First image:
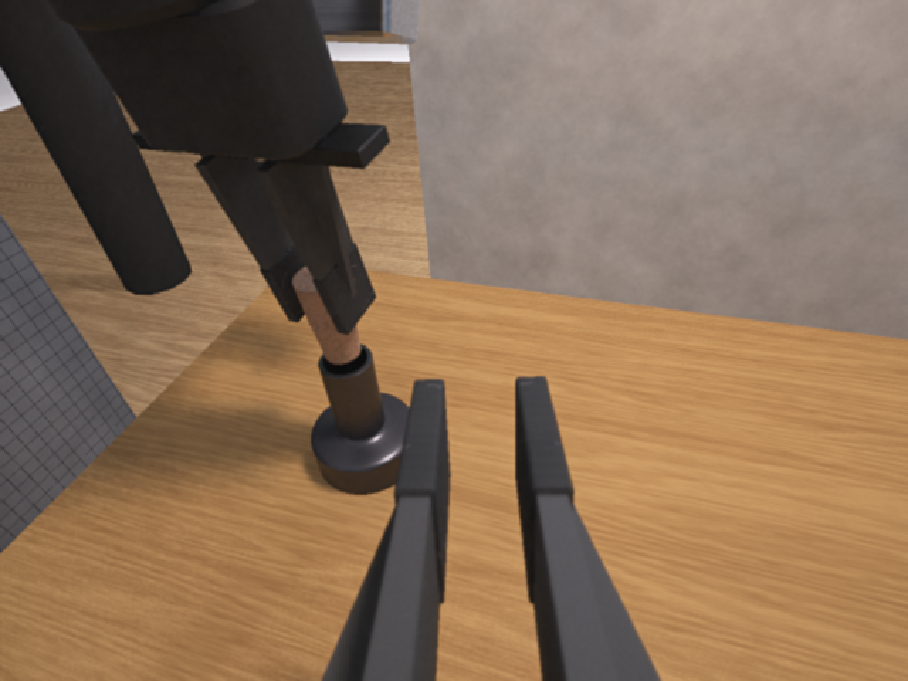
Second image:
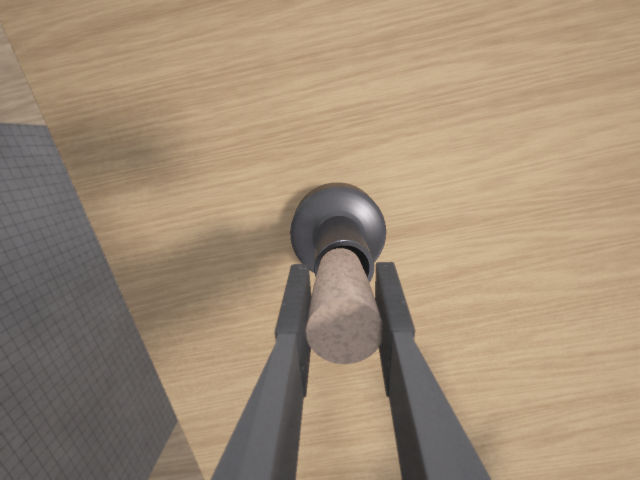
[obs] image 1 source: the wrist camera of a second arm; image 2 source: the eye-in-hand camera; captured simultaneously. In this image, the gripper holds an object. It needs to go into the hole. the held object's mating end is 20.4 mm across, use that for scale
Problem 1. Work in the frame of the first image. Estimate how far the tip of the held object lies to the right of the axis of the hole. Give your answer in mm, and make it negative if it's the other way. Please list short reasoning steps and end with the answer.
Tip at (343, 351), hole at (345, 359)
Gap along the axis ≈ 2.6 mm
Pushed straight in, it lands at (344, 355)
Its miss has a component of 0.0 px to the left
Scale that way ≈ 2.18 px/mm
Offset = 0.0 / 2.18 = 0.0 mm
Answer: 0.0

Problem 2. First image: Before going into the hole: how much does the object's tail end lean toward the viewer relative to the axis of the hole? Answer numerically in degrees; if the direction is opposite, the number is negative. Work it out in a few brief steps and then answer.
If it were straight, the object would be seen about 51° from end-on
It's seen about 50° from end-on
Its tail end leans 51 - 50 = 1° toward the viewer, so its tip points away from the viewer
Answer: +1

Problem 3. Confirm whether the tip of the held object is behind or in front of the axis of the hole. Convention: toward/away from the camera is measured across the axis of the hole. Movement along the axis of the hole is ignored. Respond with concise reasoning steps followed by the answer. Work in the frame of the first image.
The first image: tip at (343, 351), hole at (345, 359)
The second image: tip at (340, 267), hole at (344, 269)
Let g be the gap along the axis, d the offset away from the first image's camera, and s the offset to the right in the first image
s ≈ 0.0 mm
In the first image it looks 3.8 mm out along the axis: 0.76 g + 0.65 d = 3.8
In the second image it looks -1.0 mm out along the axis: 0.4 g - 0.74 d - 0.54 s = -1.0
Solving: g = 2.6 mm, d = 2.8 mm
Answer: behind
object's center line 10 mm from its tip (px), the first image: (337, 335)
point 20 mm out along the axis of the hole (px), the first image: (336, 325)
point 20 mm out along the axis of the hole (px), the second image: (348, 291)
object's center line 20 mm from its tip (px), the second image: (341, 292)
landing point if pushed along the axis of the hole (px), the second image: (339, 264)

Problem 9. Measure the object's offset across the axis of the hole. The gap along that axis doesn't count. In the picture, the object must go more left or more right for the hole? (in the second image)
More right

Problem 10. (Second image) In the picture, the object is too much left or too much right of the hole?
Too much left

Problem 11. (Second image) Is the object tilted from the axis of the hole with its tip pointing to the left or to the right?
right

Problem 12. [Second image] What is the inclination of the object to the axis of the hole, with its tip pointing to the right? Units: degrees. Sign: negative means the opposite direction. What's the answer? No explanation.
+2
